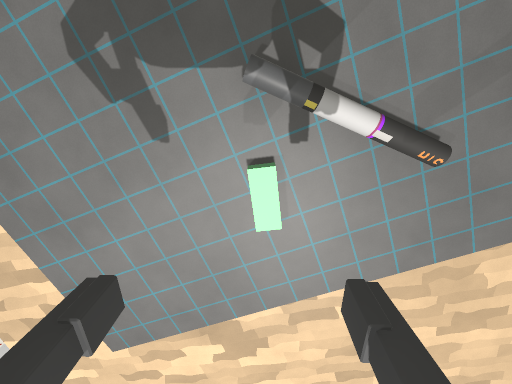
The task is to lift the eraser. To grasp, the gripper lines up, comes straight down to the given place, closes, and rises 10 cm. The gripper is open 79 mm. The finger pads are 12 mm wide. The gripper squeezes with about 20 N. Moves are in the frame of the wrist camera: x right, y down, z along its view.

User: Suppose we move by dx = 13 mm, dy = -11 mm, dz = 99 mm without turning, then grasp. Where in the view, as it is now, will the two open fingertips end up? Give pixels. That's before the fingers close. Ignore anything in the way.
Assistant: (211, 222) and (311, 224)

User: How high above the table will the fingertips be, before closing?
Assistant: 3 mm

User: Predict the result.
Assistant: It's held firmly, and lifts cleanly.
